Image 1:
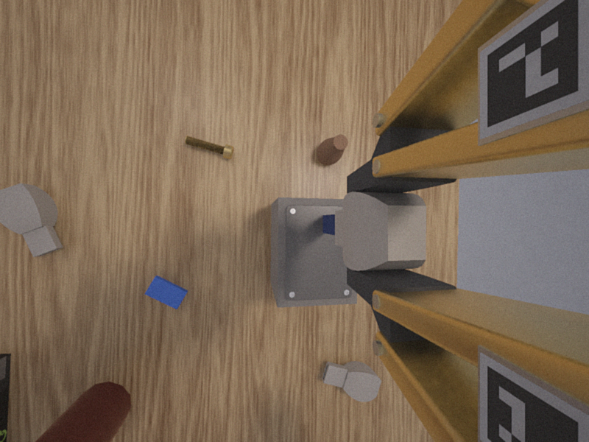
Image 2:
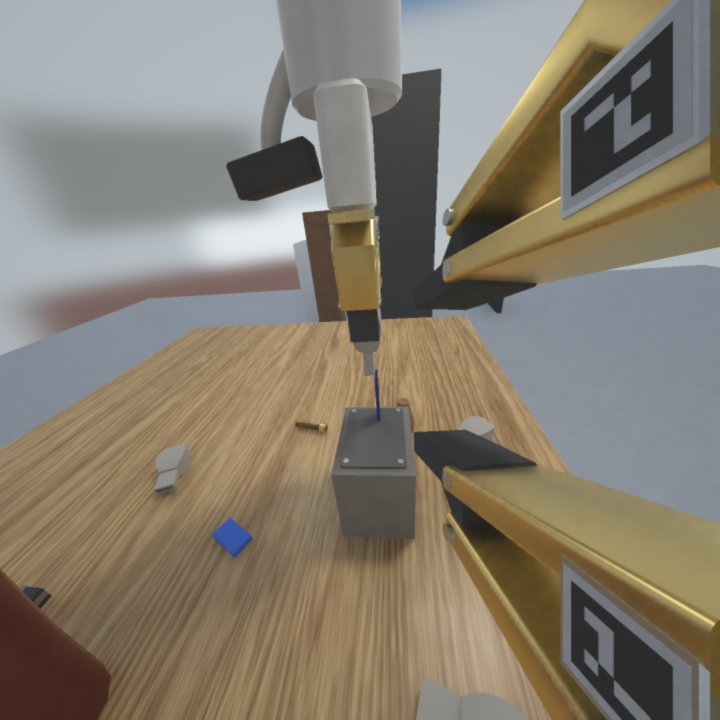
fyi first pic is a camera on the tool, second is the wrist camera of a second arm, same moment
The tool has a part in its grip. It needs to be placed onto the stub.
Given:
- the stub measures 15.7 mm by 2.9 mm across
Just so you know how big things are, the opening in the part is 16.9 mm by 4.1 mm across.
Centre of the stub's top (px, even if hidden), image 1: (347,225)
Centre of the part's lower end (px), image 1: (341,227)
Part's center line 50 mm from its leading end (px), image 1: (380,230)
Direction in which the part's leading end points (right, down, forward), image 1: [-0.17, 0.00, 0.98]
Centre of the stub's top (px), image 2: (376,373)
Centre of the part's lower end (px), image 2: (370,369)
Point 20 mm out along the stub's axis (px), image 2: (374,355)
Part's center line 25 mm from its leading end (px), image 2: (368,346)
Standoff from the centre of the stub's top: 4 mm
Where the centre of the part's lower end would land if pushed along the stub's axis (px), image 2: (370,373)
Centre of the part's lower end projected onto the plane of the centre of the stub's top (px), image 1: (339,227)
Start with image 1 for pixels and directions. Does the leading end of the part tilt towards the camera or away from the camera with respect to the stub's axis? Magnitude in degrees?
0°
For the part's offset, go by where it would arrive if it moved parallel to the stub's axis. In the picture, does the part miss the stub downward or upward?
It misses downward in the picture.
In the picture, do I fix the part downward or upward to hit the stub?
Fix it upward in the picture.
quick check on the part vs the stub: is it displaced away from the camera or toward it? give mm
toward the camera, 6 mm
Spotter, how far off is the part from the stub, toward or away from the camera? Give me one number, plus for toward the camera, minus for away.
+6 mm
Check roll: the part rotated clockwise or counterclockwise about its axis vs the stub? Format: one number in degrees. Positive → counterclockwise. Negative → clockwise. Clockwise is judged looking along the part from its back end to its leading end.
+1
